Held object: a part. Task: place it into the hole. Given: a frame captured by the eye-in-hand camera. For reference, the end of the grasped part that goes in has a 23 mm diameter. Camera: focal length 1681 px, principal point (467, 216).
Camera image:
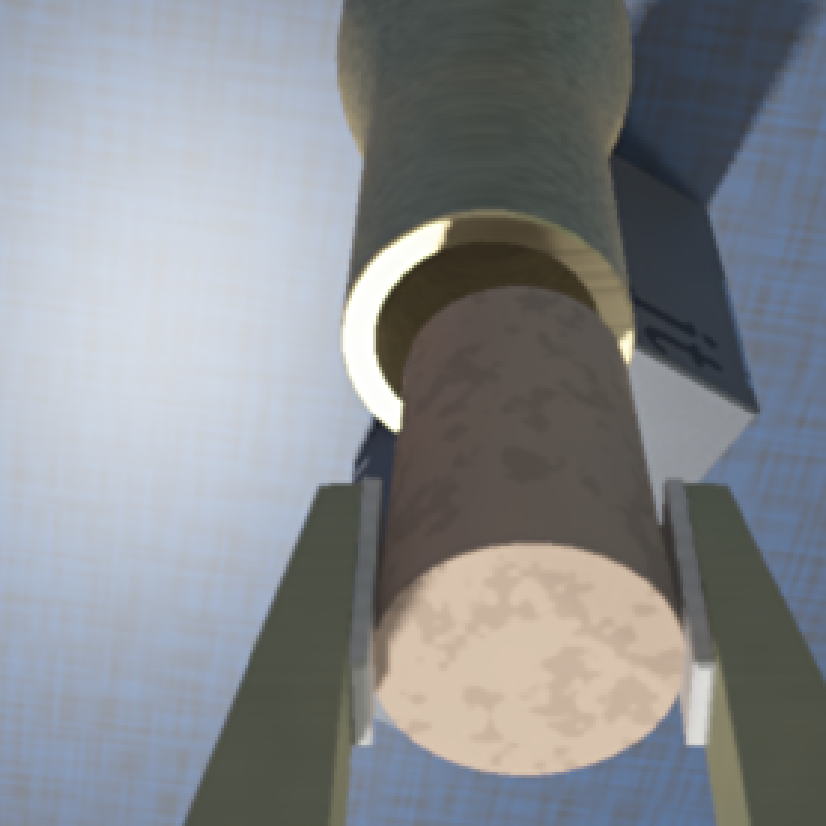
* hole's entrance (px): (487, 342)
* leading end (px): (515, 381)
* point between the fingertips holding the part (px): (522, 515)
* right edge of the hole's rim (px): (603, 339)
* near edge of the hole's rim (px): (484, 240)
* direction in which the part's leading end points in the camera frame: [0.00, -0.50, 0.87]
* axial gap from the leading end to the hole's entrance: 8 mm
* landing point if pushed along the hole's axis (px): (514, 335)
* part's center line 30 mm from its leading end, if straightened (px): (524, 588)
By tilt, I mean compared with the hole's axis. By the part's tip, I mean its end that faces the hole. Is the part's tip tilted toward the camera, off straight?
Yes.
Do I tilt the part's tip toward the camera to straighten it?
No.
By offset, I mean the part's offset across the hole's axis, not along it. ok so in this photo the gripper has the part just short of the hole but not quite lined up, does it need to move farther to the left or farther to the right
farther to the left
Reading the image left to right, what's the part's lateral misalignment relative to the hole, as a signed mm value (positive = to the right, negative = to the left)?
+3 mm
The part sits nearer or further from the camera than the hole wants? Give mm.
Nearer, 1 mm.
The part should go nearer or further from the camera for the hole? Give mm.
Further, 1 mm.
